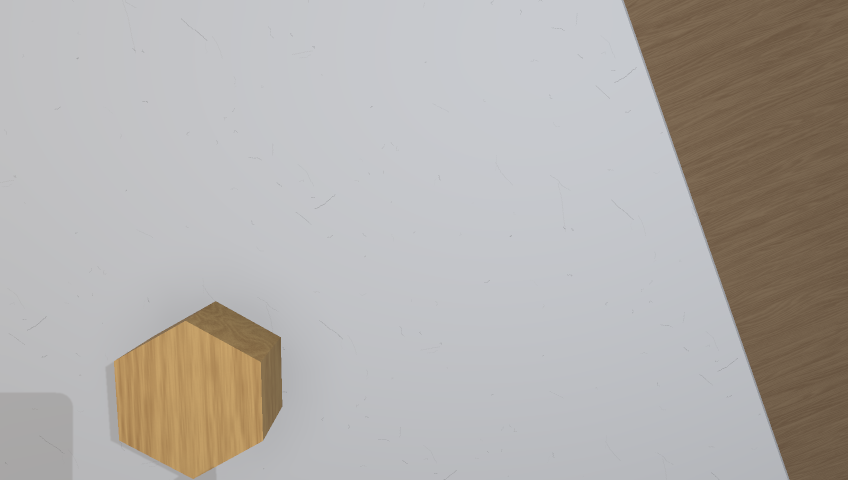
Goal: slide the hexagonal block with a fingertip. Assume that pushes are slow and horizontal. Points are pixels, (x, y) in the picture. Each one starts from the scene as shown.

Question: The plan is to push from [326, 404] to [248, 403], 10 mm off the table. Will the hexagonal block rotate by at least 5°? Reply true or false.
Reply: true

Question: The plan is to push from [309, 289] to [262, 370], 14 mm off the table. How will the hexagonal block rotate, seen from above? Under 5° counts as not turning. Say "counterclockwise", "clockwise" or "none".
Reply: clockwise

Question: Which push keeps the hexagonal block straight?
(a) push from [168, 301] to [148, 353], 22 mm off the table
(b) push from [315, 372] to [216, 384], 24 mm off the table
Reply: (b)

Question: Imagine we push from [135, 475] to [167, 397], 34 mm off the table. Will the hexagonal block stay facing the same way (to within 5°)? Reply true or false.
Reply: false

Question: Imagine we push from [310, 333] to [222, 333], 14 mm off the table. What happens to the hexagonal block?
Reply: It slides, and turns counterclockwise by about 25° (seen from above).

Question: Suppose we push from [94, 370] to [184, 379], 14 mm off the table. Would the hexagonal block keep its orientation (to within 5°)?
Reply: Yes

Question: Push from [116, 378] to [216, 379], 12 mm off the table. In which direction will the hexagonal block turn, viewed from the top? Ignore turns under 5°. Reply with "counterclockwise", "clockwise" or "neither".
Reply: neither
